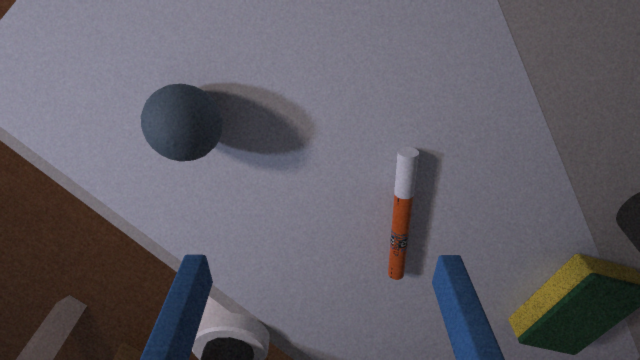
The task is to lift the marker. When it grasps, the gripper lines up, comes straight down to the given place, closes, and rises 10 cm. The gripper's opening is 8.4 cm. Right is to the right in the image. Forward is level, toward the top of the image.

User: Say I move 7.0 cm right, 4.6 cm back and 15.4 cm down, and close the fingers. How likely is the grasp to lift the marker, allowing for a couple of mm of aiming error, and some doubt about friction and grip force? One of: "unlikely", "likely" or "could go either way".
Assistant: likely

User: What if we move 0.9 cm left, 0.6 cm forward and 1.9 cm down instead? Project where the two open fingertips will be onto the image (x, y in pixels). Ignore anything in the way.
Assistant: (196, 223) and (402, 223)

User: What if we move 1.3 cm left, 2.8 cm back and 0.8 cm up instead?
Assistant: (184, 333) and (394, 334)

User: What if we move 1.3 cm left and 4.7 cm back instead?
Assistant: (200, 340) and (387, 341)

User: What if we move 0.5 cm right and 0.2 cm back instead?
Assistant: (224, 273) and (447, 273)

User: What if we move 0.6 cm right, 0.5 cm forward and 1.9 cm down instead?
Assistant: (234, 225) and (439, 225)

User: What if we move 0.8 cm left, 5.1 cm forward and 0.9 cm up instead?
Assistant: (138, 169) and (446, 169)

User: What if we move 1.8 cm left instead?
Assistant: (162, 269) and (386, 269)

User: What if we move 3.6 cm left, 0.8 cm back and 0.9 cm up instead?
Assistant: (109, 302) and (337, 303)
